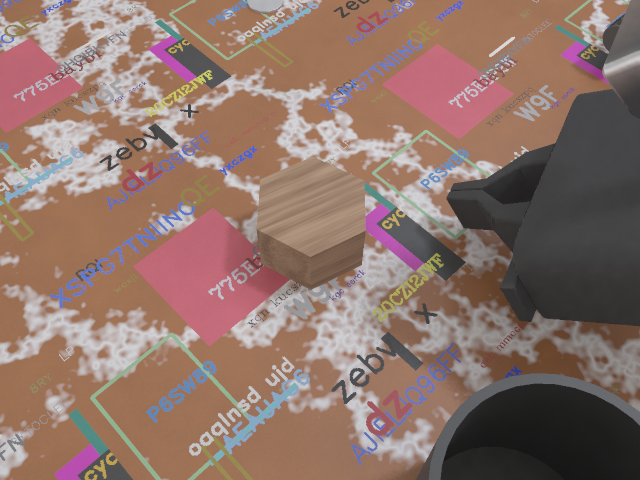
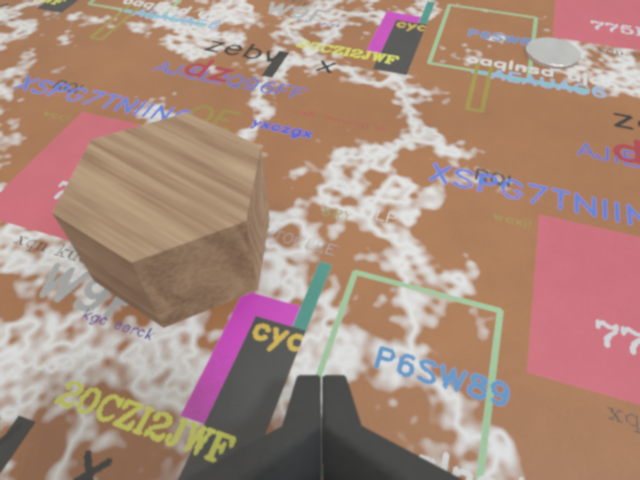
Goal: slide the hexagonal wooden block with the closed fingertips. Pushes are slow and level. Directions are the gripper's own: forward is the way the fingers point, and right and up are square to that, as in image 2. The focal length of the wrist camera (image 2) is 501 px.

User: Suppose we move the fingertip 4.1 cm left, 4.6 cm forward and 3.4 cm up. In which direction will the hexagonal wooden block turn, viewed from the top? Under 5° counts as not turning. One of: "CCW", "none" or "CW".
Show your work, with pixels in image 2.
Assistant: The push goes from (321, 419) to (181, 223).
In image 2, it goes mostly up.
The center of mass is at (175, 215).
The push's line passes through the center of mass.
Pushing up, through the center of mass, slides it with almost no turn.
Answer: none

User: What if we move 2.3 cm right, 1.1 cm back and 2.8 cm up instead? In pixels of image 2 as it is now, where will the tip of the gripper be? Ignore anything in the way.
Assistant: (443, 321)
